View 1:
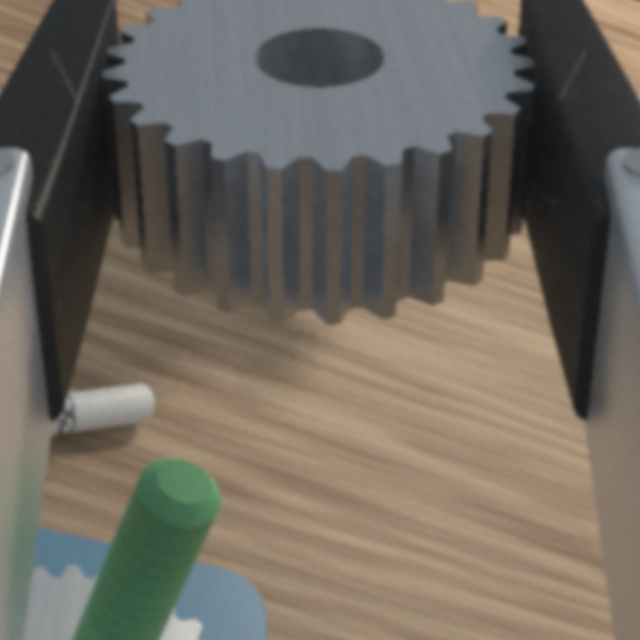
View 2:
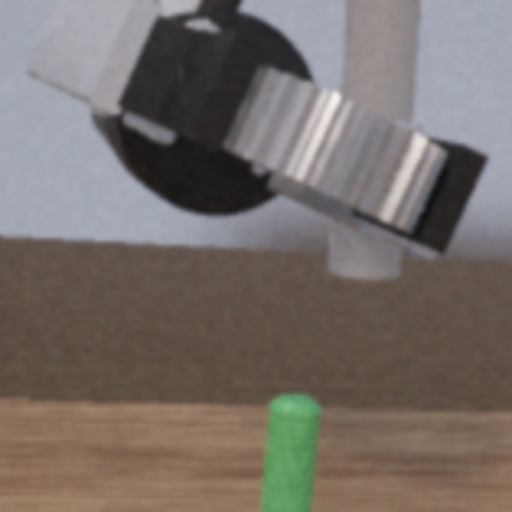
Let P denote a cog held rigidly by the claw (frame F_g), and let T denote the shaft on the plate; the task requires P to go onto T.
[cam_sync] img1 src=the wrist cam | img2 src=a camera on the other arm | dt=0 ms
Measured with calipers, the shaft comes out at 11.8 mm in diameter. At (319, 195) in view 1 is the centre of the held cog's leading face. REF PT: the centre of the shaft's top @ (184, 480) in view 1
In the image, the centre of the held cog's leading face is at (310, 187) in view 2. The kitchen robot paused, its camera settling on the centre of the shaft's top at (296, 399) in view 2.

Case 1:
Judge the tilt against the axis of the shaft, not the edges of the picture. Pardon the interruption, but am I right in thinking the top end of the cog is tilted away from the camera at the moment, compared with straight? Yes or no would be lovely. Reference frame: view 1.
No
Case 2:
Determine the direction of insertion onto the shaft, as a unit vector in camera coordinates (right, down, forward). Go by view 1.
[-0.35, 0.84, 0.40]
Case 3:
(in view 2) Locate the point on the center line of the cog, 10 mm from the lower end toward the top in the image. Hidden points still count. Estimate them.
(329, 146)
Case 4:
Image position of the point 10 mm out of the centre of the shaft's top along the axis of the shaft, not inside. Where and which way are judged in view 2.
(300, 356)
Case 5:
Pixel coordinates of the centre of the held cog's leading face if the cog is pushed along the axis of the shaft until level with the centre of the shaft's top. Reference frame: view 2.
(290, 399)
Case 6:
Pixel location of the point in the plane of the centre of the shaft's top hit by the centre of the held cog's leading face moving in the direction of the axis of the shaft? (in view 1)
(193, 482)
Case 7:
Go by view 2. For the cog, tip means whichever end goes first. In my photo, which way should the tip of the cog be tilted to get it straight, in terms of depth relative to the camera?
Away from the camera
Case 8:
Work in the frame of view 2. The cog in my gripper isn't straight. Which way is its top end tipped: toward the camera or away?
Away from the camera.
